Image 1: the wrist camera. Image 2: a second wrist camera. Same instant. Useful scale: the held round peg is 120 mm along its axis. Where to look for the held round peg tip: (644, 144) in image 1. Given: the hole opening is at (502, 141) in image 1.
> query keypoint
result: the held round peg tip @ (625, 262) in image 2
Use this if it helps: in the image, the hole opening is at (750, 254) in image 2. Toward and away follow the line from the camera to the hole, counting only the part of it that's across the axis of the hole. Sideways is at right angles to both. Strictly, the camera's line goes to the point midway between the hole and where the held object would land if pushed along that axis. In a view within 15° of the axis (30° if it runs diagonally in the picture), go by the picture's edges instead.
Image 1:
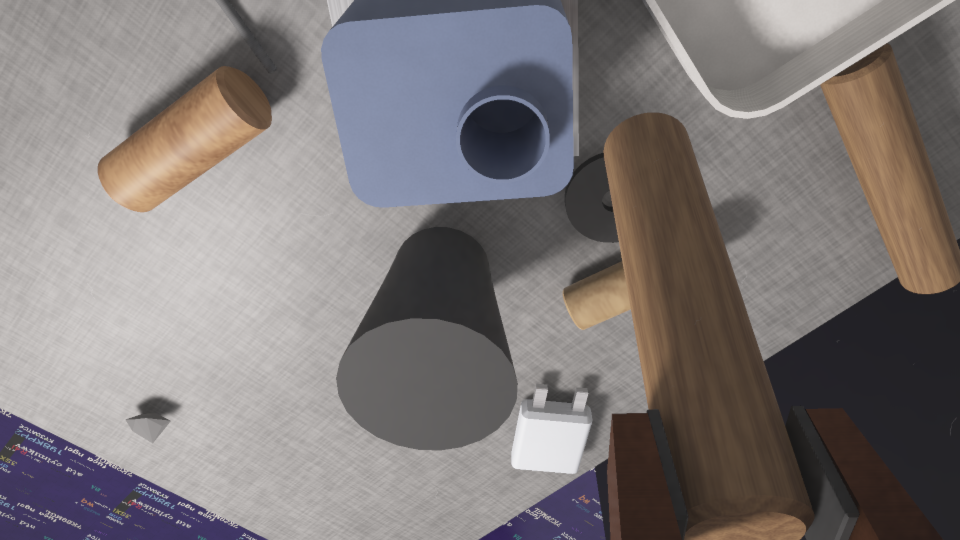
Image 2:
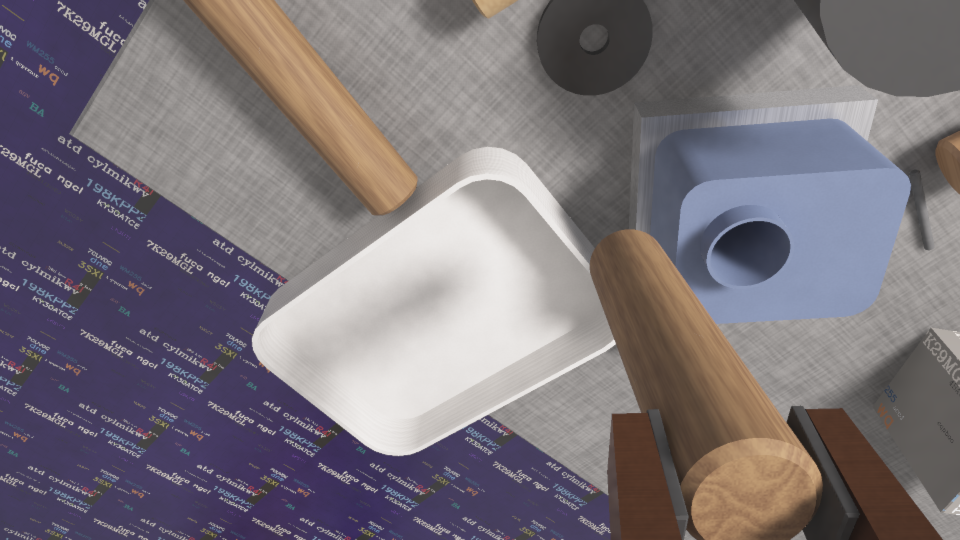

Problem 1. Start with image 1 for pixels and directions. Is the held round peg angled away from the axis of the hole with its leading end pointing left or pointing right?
Right

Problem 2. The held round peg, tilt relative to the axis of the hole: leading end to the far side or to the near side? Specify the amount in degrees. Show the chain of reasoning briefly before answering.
Leading end at (644, 144)
50 mm back along its center line: (674, 260)
If it were straight, that would be at (682, 226)
The difference has a component of 34.5 px to the far side
At about 3.29 px/mm, that's 34.5 / 3.29 = 10.5 mm
Its tail end leans asin(10.5 / 50) = 12° that way, so its leading end points to the near side
So: Near side, 12 degrees

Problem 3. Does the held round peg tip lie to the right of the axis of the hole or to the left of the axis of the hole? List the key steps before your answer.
Leading end at (644, 144), hole at (502, 141)
Gap along the axis ≈ 4.4 mm
Pushed straight in, it lands at (642, 138)
Its miss has a component of 136.4 px right
Scale that way ≈ 3.22 px/mm
Offset = 136.4 / 3.22 = 42.4 mm
So: Right

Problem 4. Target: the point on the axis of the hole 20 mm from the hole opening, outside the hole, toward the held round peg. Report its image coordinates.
(503, 168)

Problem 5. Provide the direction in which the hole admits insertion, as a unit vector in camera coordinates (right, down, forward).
[0.02, -0.56, 0.83]

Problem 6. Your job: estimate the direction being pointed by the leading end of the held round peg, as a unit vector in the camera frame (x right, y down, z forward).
[0.02, -0.73, 0.68]

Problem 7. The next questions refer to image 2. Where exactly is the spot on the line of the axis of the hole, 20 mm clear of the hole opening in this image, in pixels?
(769, 287)

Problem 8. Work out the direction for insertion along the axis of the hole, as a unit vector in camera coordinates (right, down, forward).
[0.02, -0.56, 0.83]

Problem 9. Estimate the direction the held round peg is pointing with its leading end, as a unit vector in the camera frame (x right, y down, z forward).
[0.02, -0.37, 0.93]

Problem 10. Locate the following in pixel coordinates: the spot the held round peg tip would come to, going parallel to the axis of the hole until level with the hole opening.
(623, 255)

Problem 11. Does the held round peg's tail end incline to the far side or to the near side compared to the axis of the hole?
Near side

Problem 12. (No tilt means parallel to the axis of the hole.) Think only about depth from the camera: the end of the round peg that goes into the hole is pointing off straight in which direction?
Away from the camera

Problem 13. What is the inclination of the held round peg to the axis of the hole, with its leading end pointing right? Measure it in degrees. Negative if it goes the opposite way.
-6

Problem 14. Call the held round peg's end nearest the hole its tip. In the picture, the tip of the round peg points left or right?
left
